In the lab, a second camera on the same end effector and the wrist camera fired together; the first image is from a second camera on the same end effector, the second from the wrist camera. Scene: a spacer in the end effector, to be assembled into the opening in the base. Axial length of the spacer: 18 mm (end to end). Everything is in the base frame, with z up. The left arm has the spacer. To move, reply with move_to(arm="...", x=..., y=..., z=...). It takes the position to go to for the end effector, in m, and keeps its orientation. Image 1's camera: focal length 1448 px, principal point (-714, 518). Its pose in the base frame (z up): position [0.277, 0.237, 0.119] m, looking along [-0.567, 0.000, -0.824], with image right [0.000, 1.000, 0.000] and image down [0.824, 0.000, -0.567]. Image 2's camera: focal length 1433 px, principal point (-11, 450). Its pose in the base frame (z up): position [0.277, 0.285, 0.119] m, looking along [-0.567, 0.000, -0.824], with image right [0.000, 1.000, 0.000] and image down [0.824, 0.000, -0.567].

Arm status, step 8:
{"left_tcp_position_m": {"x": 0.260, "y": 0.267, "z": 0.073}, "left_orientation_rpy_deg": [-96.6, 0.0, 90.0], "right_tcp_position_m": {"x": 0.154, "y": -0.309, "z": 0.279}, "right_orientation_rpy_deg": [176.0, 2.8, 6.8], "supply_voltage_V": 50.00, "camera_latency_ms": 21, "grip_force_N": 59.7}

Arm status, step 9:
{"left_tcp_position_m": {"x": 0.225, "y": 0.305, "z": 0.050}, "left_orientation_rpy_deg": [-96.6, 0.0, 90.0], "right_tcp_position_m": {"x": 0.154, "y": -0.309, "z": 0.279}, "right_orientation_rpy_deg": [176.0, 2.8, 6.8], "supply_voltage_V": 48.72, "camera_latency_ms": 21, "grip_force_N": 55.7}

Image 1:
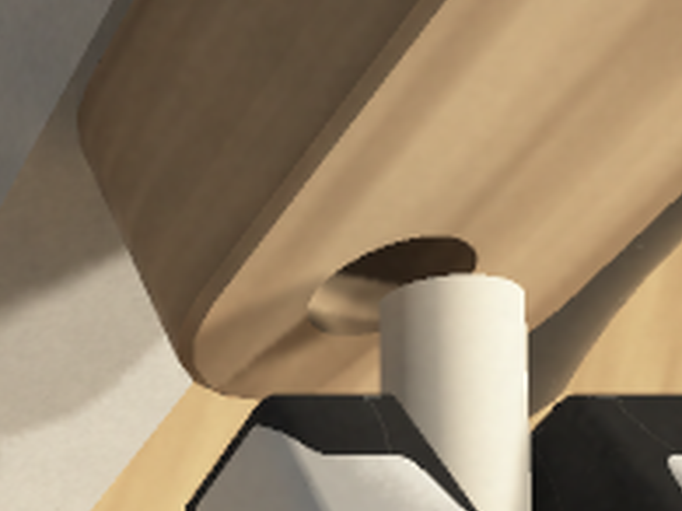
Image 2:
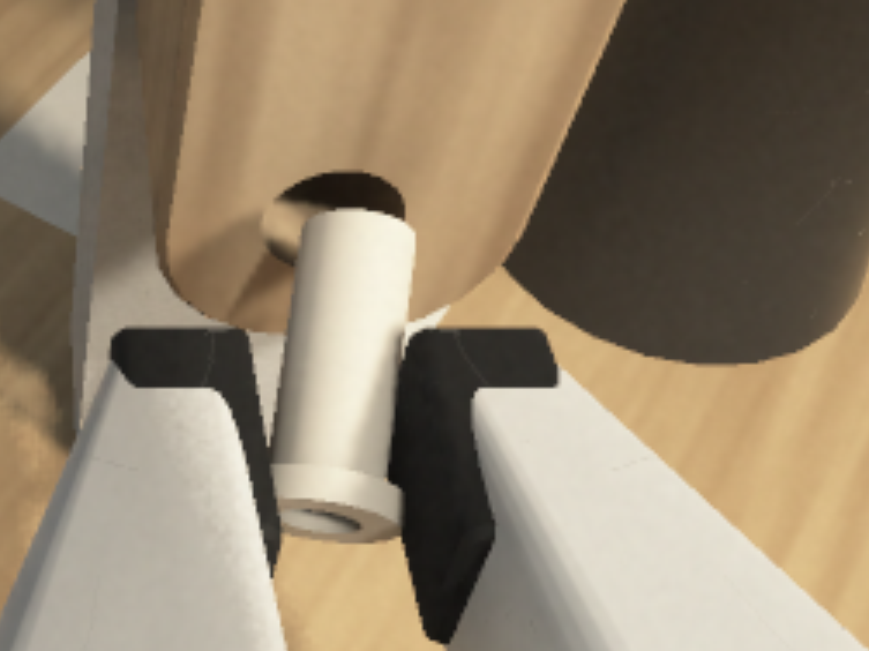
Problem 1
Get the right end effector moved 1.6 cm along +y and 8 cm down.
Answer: move_to(arm="right", x=0.154, y=-0.293, z=0.199)

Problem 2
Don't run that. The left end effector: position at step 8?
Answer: {"x": 0.260, "y": 0.267, "z": 0.073}

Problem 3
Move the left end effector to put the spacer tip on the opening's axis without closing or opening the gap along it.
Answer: move_to(arm="left", x=0.225, y=0.304, z=0.048)
